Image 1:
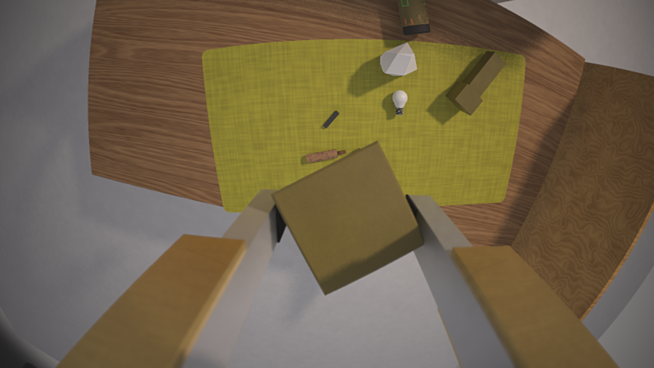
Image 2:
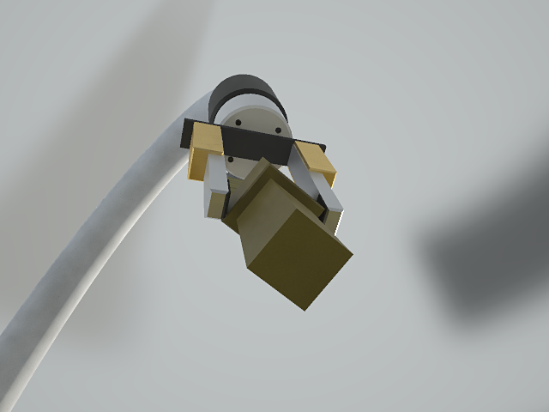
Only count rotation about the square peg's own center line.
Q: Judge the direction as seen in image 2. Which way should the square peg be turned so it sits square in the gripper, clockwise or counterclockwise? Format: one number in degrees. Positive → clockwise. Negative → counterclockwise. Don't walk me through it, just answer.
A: -29
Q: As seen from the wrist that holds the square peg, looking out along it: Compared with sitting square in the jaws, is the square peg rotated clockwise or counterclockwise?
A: counterclockwise
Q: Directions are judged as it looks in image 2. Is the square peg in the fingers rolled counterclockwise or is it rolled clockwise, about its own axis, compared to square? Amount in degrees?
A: clockwise, 29 degrees
